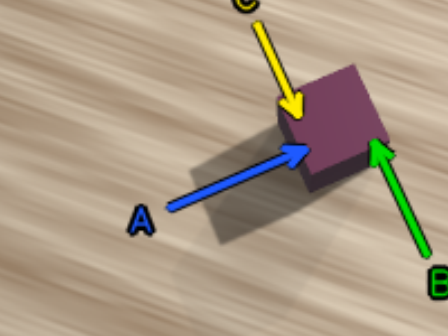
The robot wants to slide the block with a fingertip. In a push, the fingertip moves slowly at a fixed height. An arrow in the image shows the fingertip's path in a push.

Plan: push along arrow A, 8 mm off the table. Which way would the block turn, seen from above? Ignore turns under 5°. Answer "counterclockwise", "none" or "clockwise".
none
